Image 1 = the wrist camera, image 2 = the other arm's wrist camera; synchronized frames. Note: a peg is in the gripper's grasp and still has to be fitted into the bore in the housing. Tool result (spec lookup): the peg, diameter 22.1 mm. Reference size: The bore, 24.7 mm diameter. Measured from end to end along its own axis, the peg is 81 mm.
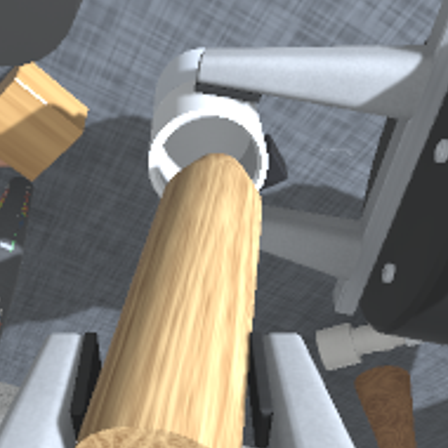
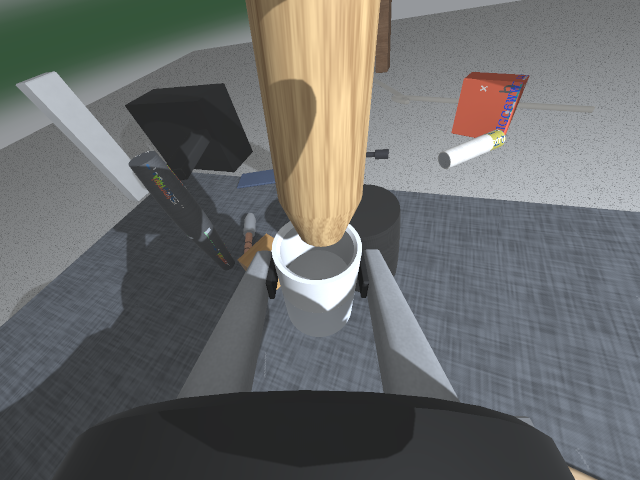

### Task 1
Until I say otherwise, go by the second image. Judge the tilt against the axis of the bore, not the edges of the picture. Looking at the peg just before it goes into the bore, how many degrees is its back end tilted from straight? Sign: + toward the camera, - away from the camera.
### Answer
-8°
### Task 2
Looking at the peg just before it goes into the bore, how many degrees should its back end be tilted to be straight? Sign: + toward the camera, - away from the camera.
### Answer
+8°
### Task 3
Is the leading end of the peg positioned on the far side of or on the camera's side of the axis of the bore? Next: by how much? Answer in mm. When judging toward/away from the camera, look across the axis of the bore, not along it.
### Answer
Camera's side, 2 mm
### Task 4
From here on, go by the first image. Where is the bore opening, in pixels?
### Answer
(207, 166)
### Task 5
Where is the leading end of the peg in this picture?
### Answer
(217, 178)
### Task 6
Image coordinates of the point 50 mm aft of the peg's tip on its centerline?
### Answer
(187, 321)
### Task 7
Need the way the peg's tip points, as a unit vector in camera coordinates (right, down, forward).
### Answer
[0.15, -0.64, 0.75]
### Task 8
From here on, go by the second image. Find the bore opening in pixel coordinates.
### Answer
(316, 244)
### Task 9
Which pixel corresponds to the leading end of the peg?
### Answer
(321, 231)
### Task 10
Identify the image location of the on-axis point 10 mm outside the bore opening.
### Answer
(315, 223)
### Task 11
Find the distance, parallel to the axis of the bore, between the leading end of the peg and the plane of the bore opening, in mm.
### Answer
8 mm
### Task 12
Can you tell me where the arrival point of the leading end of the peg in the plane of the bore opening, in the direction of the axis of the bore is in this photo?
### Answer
(321, 249)
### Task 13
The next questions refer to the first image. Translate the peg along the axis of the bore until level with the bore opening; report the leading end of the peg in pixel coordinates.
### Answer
(216, 161)
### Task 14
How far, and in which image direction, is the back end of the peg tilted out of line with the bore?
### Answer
8° to the left
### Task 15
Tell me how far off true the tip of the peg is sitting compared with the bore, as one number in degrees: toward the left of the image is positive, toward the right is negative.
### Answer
-8°
